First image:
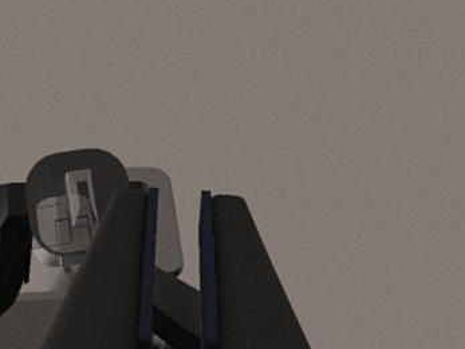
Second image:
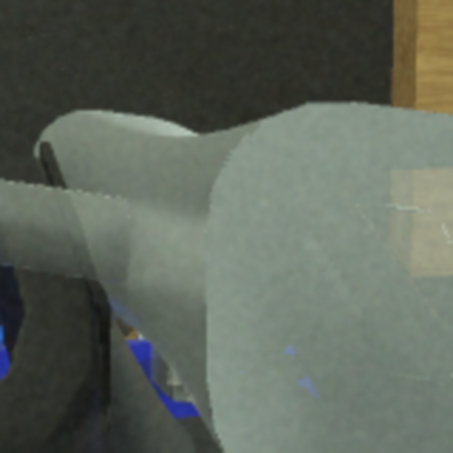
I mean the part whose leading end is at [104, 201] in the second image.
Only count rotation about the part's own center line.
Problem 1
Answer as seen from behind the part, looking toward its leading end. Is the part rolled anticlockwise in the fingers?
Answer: no

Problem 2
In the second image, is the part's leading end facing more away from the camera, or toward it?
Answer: away

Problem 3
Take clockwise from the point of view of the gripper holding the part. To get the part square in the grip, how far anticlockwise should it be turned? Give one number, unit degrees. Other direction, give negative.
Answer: +7.2
